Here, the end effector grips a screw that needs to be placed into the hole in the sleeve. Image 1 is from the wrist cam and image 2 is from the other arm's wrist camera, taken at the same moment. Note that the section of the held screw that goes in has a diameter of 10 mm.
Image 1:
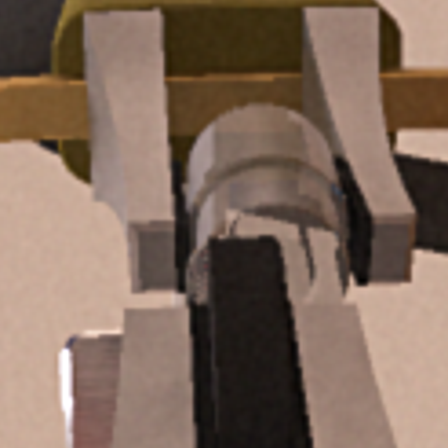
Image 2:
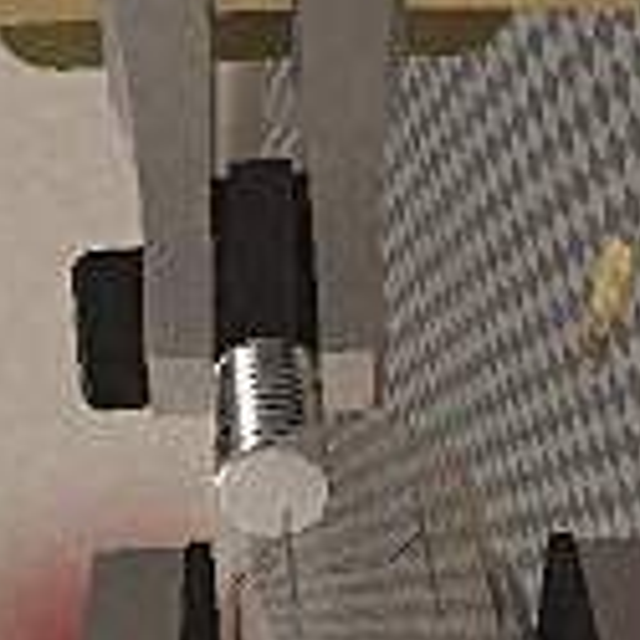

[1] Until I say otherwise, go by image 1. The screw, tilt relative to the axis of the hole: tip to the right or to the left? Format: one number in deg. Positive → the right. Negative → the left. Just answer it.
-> -2

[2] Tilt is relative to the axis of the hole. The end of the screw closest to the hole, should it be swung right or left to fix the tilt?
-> It should be swung right.

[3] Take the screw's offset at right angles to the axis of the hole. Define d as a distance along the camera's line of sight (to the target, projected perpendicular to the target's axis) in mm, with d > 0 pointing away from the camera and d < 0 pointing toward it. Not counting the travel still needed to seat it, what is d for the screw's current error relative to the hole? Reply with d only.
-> -5.3

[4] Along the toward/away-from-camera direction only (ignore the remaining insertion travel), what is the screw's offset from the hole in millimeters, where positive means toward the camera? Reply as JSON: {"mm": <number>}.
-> {"mm": 5.3}

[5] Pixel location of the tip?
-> (229, 272)

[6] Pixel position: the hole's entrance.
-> (273, 277)

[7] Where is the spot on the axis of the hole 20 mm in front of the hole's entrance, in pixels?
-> (283, 362)

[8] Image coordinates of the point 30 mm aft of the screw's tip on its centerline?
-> (247, 424)

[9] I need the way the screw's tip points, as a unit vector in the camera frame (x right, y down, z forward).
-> [-0.06, -0.55, 0.84]

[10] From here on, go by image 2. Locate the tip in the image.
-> (273, 494)

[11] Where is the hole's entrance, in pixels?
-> (351, 513)

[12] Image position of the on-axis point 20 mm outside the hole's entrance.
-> (327, 361)

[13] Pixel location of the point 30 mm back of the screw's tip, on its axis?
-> (264, 297)

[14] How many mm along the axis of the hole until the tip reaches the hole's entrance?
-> 8.4 mm

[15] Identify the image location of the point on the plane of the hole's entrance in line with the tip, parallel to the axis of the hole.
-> (280, 564)

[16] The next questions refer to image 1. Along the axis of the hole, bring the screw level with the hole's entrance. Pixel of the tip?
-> (227, 241)

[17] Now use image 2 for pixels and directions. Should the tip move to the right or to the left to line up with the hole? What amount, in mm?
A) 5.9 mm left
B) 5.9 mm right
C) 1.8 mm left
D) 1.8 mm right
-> B
